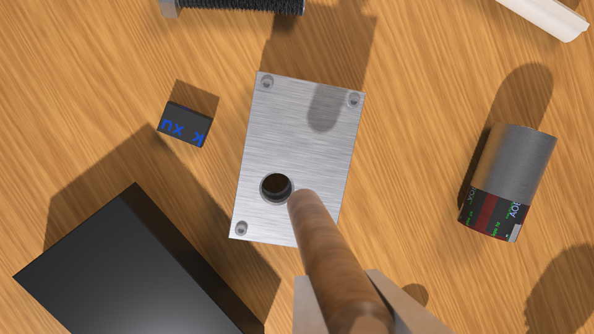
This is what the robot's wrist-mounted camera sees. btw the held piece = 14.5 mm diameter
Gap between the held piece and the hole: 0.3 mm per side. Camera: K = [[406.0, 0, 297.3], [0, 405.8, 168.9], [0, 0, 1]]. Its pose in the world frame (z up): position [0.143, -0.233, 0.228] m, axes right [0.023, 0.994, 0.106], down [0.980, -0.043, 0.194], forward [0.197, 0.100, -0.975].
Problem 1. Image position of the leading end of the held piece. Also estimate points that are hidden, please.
(303, 204)
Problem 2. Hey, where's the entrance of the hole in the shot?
(276, 188)
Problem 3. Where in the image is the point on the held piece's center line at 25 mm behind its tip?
(311, 223)
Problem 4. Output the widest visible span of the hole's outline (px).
31
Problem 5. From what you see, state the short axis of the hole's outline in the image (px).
30
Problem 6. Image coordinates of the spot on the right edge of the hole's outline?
(292, 188)
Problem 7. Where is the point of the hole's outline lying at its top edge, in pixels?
(276, 173)
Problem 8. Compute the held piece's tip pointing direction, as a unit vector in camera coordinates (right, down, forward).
[-0.11, -0.19, 0.98]
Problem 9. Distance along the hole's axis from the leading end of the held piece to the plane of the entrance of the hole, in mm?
Can't tell exactly from nearly end-on: probably 20 to 41 mm. A side view would help.
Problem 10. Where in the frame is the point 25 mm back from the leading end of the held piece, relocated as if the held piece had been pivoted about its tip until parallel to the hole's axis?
(311, 223)
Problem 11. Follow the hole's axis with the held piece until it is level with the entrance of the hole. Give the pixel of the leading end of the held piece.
(296, 188)
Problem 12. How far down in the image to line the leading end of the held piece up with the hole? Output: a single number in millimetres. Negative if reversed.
0.0
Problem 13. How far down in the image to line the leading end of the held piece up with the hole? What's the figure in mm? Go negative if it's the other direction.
0.0
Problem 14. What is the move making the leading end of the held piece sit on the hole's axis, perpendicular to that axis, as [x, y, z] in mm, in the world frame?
[-0.2, -9.7, 0.0]
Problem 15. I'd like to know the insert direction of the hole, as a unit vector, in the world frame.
[0.00, 0.00, -1.00]
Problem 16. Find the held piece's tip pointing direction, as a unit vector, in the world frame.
[0.00, 0.00, -1.00]
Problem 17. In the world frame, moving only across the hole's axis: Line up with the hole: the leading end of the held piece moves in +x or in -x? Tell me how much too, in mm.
0.2 mm -x
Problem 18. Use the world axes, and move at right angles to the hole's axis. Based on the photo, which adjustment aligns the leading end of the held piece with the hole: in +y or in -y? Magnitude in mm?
9.7 mm -y
